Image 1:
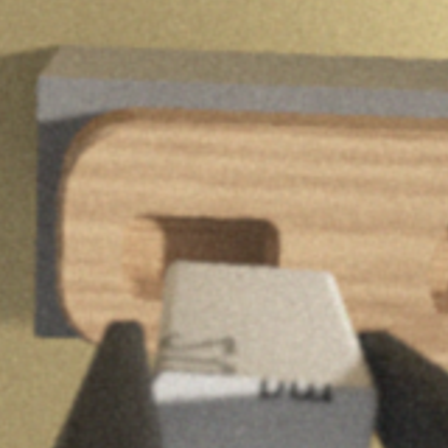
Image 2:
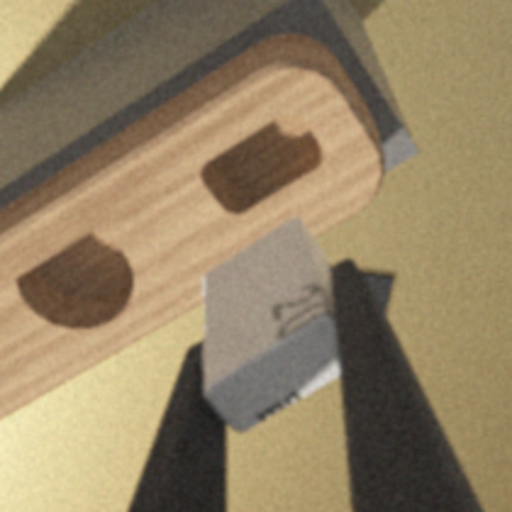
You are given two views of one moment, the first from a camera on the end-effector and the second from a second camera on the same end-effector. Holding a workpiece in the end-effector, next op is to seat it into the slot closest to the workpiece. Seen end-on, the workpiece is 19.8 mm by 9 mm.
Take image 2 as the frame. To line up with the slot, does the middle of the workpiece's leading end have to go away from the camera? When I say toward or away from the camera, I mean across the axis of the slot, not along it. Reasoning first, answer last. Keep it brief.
Image 2: tip at [262, 265], slot at [261, 165]
Image 1: tip at [246, 301], slot at [200, 259]
Let g be the gap along the axis, d the offset away from image 2's camera, and s the offset to the right in image 2
s ≈ 0.0 mm
In image 2 it looks 16.8 mm out along the axis: 0.39 g + 0.92 d = 16.8
In image 1 it looks 6.8 mm out along the axis: 0.26 g - 0.52 d - 0.81 s = 6.8
Solving: g = 33.9 mm, d = 3.9 mm
So: no

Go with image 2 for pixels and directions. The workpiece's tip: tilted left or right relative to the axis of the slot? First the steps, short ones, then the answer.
Tip at [262, 265]
30 mm back along its center line: [278, 354]
If it were straight, that would be at [263, 370]
The difference has a component of 14.2 px right
At about 7.23 px/mm, that's 14.2 / 7.23 = 2.0 mm
Its tail end leans asin(2.0 / 30) = 4° that way, so its tip points left
So: left

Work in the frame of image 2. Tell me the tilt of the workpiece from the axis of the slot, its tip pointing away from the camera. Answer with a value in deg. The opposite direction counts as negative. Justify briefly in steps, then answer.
If it were straight, the workpiece would be seen about 29° from end-on
It's seen about 25° from end-on
Its tail end leans 29 - 25 = 4° toward the camera, so its tip points away from the camera
So: 4
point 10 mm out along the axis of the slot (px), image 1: [207, 276]
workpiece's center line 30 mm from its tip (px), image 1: [256, 400]
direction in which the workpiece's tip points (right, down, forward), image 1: [0.11, -0.34, 0.93]
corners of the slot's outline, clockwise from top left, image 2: [193, 170], [294, 106], [331, 160], [231, 220]
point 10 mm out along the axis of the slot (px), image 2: [262, 185]
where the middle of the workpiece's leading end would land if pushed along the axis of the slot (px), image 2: [262, 183]
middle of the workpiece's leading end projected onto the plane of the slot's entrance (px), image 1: [216, 239]
